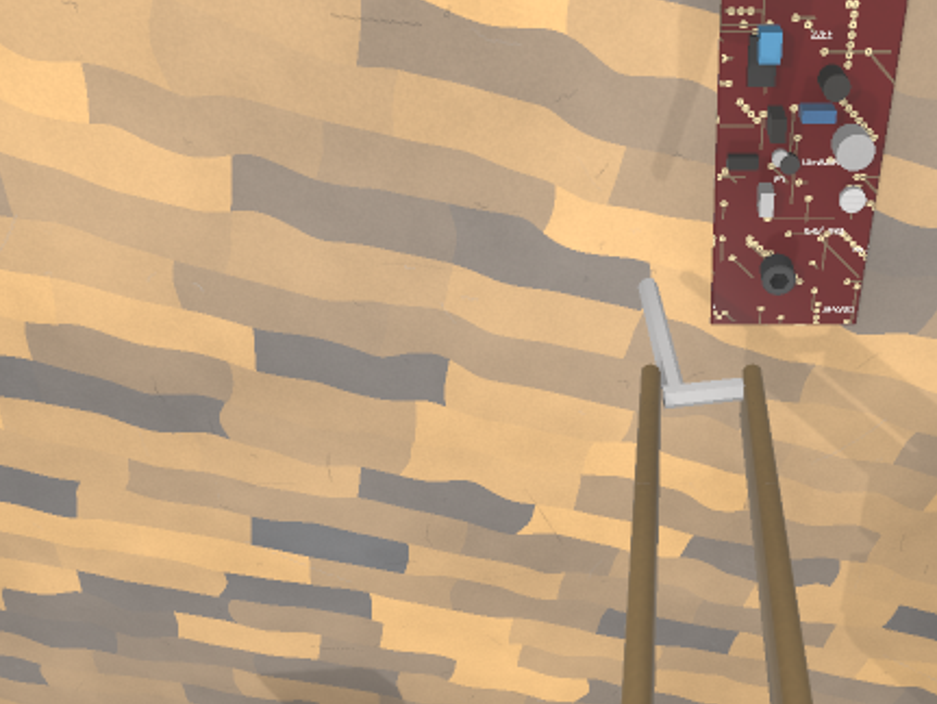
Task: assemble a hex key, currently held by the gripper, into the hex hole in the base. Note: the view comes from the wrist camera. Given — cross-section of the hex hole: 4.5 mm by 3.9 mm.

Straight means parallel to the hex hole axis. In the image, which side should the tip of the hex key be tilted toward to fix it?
Right
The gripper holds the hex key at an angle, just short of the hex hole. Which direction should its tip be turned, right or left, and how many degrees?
Right, 9 degrees
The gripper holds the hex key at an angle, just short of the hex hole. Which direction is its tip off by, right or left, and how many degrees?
Left, 9 degrees
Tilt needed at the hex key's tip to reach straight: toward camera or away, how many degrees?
Away, 5°
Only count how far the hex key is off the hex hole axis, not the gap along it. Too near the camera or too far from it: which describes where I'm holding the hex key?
Too near the camera.
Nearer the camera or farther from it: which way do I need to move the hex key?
Farther from it.
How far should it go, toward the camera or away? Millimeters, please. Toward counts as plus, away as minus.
-7.4 mm
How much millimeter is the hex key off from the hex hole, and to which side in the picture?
28.4 mm to the left
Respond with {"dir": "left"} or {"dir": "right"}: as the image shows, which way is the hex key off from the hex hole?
{"dir": "left"}
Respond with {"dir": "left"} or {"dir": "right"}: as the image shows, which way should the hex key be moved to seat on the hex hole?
{"dir": "right"}
